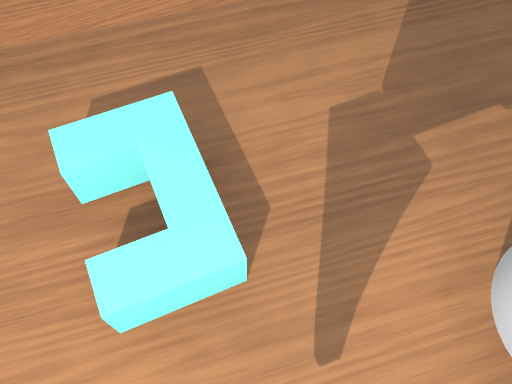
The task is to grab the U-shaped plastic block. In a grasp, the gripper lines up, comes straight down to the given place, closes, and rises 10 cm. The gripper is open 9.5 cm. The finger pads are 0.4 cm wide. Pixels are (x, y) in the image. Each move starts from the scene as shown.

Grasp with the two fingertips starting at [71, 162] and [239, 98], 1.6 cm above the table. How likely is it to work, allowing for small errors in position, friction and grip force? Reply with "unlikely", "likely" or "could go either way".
unlikely

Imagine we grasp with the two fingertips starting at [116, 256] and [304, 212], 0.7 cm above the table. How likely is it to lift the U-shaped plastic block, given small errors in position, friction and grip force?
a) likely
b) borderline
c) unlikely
a

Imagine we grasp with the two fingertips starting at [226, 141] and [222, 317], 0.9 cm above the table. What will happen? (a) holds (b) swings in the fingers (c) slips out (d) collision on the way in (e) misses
c

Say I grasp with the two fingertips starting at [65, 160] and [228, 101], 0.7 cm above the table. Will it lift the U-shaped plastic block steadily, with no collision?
No.

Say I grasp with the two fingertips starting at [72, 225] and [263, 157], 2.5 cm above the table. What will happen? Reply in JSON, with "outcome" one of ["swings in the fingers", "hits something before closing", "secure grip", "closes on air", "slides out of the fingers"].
{"outcome": "secure grip"}

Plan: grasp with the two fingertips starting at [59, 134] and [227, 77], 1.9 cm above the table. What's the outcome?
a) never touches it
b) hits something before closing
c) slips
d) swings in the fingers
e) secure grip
a

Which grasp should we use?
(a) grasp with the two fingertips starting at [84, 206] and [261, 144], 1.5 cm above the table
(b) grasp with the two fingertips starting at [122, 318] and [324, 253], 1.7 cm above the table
(a)

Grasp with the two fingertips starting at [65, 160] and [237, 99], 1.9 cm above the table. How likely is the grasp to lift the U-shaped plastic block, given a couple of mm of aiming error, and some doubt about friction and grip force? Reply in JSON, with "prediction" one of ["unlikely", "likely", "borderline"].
{"prediction": "borderline"}
